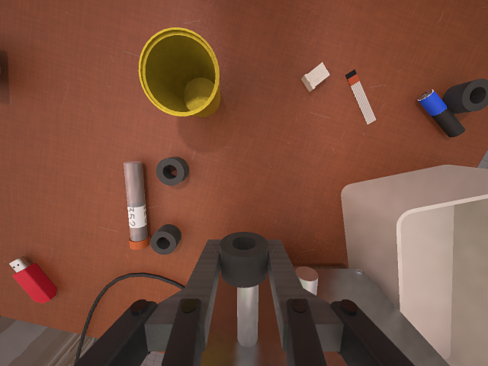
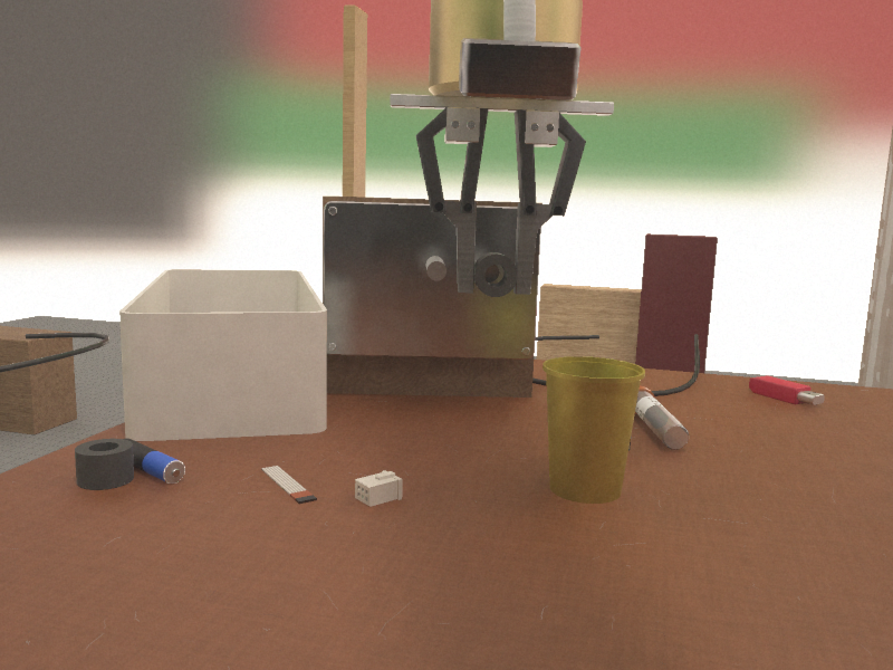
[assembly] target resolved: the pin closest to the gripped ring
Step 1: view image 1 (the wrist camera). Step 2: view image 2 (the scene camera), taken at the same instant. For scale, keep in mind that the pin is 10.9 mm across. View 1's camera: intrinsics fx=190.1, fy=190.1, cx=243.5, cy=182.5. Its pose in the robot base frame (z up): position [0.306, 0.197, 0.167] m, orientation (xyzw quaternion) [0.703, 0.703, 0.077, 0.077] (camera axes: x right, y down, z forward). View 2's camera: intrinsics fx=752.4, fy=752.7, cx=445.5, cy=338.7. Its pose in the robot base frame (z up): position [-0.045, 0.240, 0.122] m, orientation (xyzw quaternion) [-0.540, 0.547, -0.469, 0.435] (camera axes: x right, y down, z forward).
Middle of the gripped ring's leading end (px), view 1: (243, 271)
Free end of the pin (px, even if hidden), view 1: (247, 273)
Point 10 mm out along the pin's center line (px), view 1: (247, 255)
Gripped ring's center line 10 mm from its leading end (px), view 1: (243, 253)
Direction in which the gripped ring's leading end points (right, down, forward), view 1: [0.00, 0.98, 0.22]
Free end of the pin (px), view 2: (489, 272)
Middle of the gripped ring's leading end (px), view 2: (493, 273)
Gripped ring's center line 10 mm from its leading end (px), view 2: (495, 274)
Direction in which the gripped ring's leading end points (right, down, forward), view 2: [-0.04, -0.18, 0.98]
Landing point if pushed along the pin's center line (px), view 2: (492, 272)
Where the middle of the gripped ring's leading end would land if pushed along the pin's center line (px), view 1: (243, 273)

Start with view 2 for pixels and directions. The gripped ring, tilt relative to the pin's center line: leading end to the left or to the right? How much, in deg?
0 deg

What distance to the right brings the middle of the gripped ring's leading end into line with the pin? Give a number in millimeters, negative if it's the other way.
-1.9

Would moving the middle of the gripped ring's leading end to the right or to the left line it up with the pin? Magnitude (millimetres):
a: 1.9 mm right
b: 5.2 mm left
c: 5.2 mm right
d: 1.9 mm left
d

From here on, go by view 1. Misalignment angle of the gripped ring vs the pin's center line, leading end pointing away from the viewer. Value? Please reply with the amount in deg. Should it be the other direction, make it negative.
0
